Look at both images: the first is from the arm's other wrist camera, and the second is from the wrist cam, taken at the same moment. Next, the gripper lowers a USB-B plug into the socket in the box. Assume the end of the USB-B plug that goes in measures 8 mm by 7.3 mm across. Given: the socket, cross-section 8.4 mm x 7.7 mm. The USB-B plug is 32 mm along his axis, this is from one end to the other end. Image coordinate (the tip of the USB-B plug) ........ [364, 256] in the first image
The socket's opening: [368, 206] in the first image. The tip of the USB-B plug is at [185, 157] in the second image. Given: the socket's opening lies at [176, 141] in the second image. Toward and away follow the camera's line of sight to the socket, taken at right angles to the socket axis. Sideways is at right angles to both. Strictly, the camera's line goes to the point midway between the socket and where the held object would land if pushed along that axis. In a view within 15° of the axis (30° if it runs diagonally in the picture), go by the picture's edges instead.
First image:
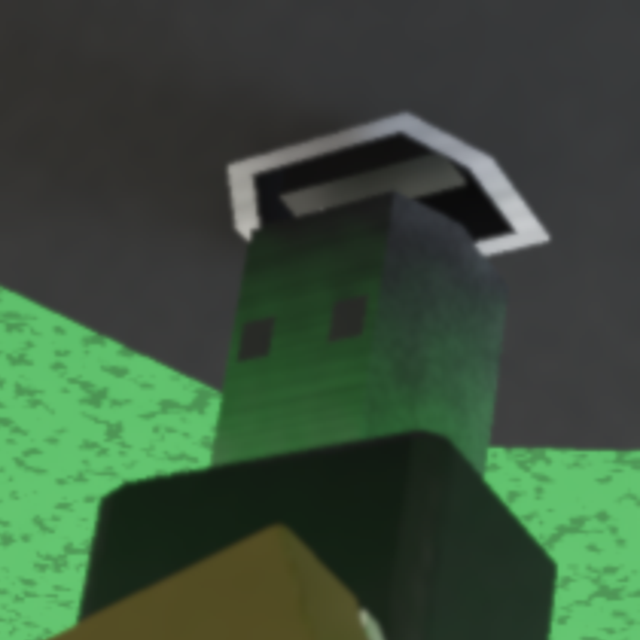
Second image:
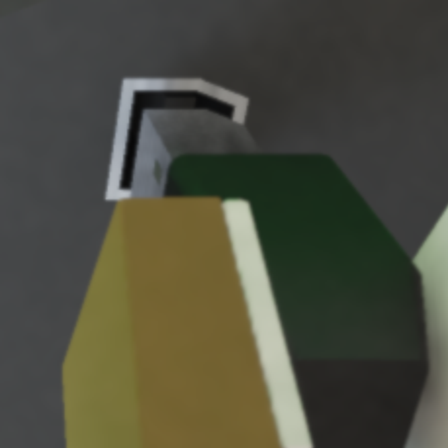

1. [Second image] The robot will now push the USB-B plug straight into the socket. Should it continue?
Yes. It's lined up and straight, so slide it straight in.
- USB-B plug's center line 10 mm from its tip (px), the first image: [330, 475]
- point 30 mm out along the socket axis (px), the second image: [313, 378]
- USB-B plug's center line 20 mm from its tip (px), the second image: [270, 306]
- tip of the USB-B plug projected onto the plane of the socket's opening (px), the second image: [176, 142]
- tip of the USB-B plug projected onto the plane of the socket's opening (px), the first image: [371, 205]
